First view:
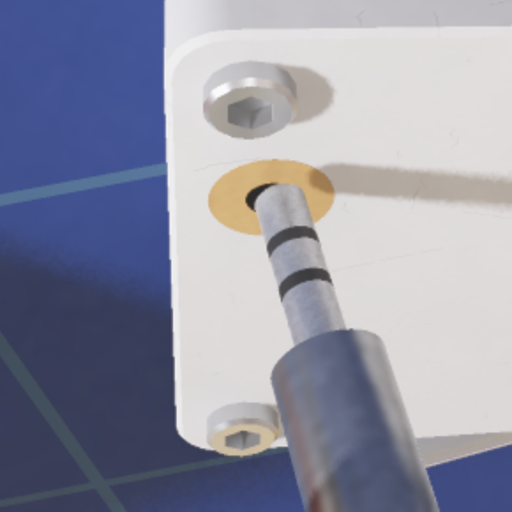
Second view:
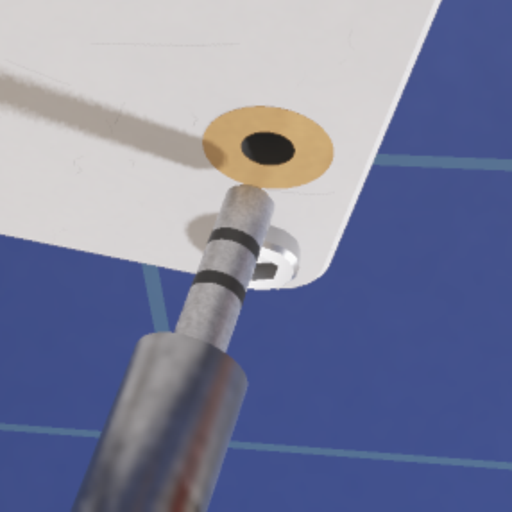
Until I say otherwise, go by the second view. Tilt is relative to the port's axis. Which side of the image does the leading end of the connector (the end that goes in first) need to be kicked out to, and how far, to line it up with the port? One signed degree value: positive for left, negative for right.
11°

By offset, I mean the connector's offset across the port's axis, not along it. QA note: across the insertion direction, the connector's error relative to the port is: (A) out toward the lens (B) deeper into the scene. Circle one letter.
B

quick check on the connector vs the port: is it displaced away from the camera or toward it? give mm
away from the camera, 2.9 mm

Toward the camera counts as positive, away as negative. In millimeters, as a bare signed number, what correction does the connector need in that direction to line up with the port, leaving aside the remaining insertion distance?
2.9

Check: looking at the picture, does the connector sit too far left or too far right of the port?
Too far left

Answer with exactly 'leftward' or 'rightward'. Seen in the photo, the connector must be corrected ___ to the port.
rightward

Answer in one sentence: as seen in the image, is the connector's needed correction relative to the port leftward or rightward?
Its needed correction is rightward.
